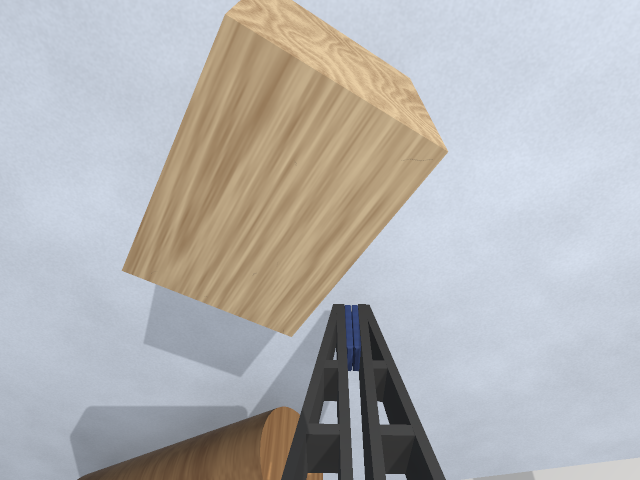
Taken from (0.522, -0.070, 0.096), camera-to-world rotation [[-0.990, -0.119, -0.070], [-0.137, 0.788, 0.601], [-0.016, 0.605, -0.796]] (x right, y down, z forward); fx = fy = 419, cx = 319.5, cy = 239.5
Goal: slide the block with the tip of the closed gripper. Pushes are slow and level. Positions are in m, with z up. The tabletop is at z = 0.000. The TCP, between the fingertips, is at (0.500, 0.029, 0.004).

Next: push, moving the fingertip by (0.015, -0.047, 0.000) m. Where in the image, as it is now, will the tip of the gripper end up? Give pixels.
(327, 182)

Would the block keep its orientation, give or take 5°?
Yes
